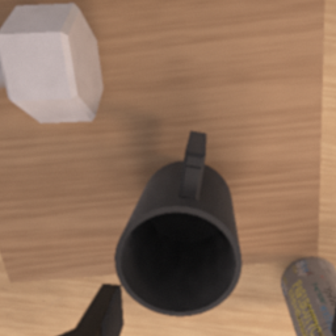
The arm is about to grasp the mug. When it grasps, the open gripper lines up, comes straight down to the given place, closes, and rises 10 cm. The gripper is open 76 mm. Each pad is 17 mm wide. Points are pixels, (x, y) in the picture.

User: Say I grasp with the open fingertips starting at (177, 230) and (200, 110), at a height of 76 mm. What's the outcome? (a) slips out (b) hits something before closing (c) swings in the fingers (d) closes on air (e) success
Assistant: e
